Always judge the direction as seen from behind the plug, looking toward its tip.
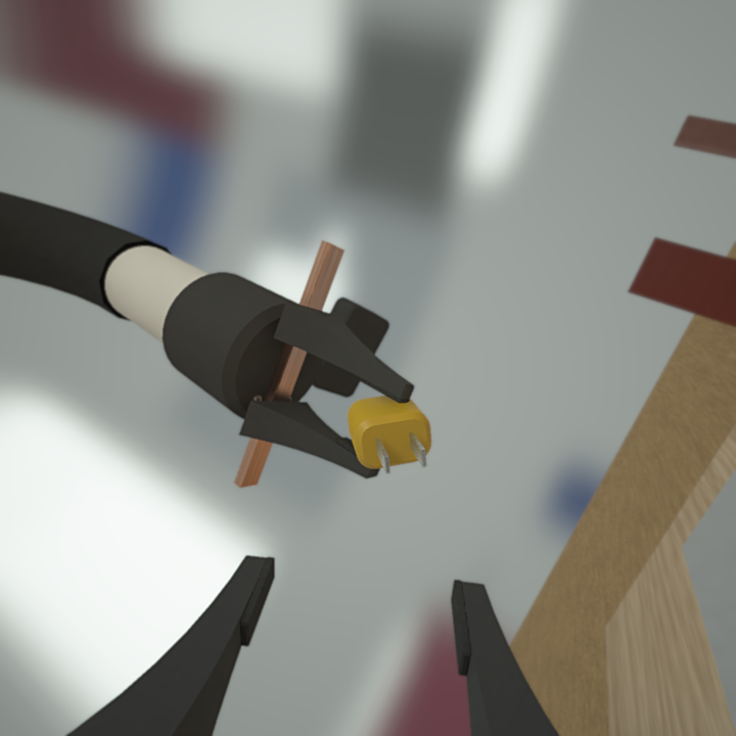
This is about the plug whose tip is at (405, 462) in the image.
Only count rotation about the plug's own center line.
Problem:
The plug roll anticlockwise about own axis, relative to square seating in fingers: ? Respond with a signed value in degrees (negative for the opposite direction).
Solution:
-28
